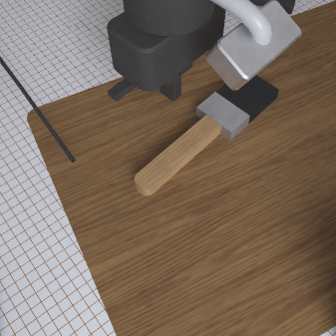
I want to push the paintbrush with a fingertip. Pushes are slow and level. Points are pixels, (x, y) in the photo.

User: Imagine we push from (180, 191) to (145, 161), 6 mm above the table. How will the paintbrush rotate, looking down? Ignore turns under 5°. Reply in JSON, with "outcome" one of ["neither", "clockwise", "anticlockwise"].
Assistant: {"outcome": "clockwise"}
